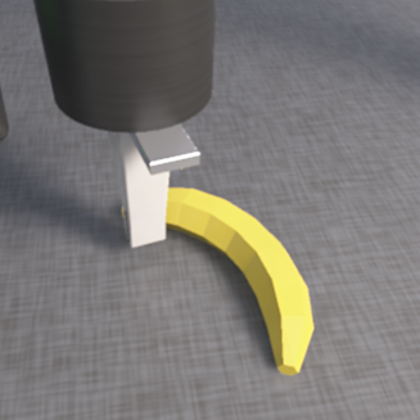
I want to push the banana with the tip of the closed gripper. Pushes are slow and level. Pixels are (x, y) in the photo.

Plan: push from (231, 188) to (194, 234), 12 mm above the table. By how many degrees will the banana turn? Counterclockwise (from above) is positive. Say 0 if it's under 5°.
28
